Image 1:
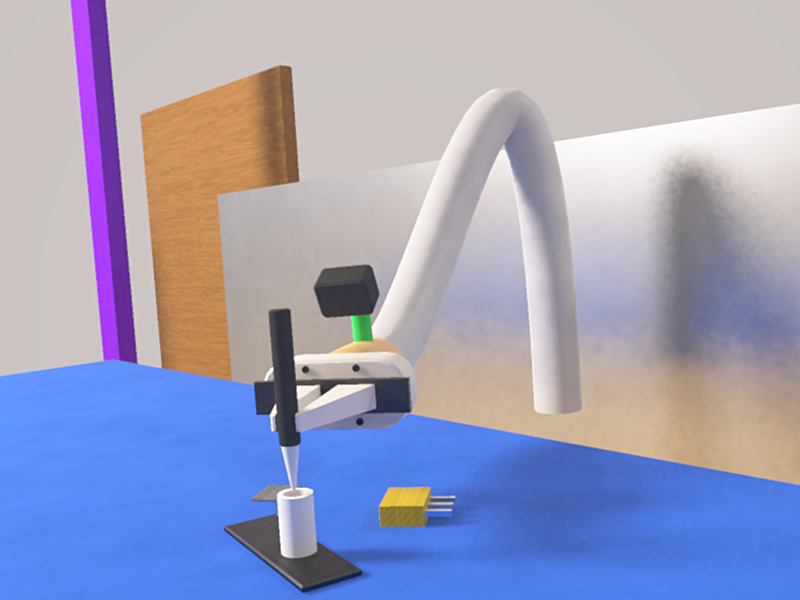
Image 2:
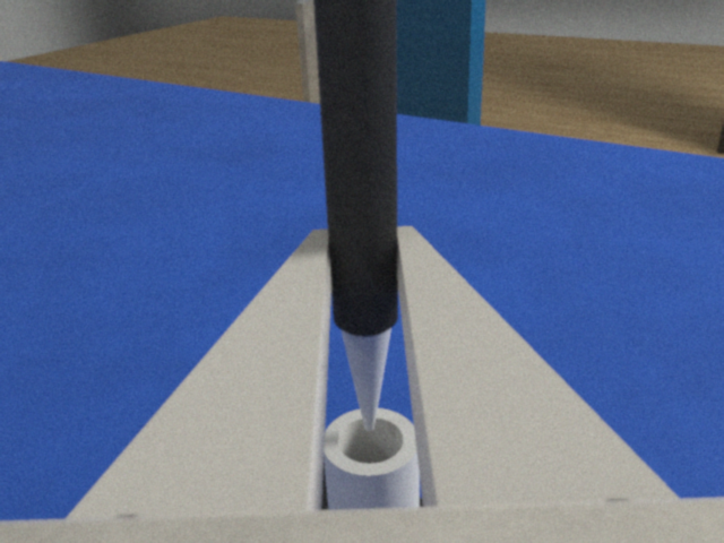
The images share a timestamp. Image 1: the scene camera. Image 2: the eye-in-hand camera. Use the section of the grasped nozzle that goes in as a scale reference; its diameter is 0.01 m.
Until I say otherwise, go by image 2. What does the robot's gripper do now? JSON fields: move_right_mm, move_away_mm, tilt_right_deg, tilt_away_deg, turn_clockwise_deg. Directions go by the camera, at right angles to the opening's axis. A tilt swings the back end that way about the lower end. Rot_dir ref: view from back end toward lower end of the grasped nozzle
{"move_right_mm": 0.1, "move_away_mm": -1.7, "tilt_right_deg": -1, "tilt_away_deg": 0, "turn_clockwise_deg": 0}

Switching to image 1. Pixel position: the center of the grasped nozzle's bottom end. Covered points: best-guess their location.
(293, 491)

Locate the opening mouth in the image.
(295, 493)

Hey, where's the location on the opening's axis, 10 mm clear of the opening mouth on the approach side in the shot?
(293, 475)

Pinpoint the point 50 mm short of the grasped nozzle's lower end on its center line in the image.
(286, 402)

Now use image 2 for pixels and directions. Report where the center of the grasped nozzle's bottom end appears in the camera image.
(369, 427)

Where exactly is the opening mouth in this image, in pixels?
(370, 439)

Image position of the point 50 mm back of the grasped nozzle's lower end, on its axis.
(361, 204)

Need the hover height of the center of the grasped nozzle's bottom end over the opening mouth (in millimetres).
2 mm

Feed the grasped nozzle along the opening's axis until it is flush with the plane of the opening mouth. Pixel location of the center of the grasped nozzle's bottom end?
(369, 433)

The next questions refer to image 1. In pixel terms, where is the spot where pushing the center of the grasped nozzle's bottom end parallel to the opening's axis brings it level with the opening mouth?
(294, 494)

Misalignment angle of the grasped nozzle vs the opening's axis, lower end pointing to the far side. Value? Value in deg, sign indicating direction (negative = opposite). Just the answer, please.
-0.5
